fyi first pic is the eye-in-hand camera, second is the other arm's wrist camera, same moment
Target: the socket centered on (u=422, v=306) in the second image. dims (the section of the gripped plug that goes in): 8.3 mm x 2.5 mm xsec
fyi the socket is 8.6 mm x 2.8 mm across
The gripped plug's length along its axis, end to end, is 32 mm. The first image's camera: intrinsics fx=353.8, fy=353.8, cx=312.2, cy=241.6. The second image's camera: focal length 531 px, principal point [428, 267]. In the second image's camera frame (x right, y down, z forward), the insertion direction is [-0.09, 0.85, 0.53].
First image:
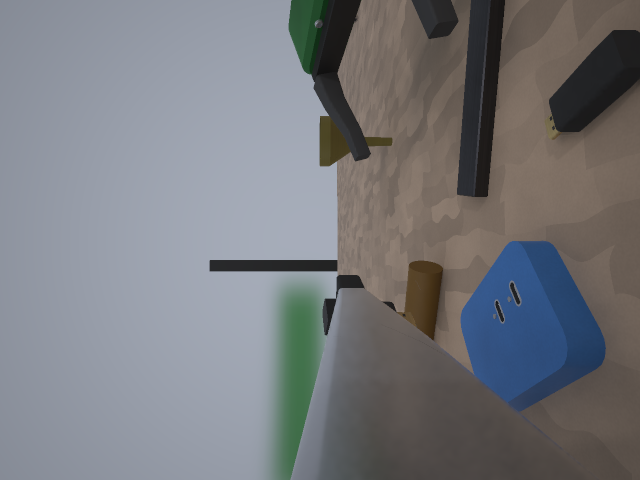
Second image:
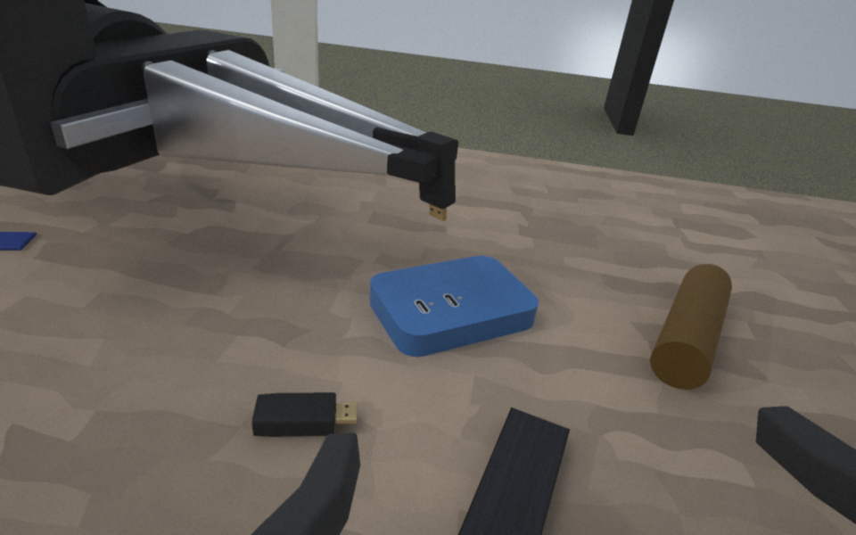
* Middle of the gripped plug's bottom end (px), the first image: [413, 321]
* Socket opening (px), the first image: [515, 293]
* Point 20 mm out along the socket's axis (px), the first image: [459, 293]
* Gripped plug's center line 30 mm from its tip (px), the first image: [330, 316]
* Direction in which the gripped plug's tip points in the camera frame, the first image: [0.99, 0.09, 0.11]
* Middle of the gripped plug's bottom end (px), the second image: [438, 217]
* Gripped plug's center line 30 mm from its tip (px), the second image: [435, 143]
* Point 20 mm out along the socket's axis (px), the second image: [426, 264]
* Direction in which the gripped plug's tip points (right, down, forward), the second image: [0.04, 0.82, 0.58]
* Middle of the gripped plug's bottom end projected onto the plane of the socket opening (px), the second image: [429, 293]
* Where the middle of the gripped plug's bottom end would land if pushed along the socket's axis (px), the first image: [513, 321]
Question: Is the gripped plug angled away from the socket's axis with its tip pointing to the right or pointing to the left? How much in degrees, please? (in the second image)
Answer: Right, 7.2 degrees
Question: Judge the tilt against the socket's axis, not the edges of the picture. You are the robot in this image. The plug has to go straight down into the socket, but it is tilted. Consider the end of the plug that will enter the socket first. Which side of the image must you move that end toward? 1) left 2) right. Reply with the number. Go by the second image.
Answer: 1
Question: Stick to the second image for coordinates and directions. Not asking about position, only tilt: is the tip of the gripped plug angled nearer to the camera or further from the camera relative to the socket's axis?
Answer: Further
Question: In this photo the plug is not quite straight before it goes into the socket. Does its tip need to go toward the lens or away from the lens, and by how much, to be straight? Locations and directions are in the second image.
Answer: Toward the lens, 3.8°
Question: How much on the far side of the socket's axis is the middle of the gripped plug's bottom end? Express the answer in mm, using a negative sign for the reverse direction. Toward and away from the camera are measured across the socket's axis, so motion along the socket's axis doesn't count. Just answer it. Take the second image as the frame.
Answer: 10.1
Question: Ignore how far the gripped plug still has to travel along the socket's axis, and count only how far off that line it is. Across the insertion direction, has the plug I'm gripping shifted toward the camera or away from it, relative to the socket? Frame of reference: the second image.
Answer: It has shifted away from the camera.
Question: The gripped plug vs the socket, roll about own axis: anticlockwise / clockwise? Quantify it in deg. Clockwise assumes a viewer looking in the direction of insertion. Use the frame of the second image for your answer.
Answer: Anticlockwise, 20.4 degrees
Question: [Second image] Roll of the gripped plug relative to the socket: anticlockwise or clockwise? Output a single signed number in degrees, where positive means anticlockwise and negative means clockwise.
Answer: 20.4
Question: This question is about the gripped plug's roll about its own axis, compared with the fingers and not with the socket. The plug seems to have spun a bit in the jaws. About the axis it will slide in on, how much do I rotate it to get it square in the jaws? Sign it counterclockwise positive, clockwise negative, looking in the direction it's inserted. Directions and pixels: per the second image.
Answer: 20.2°
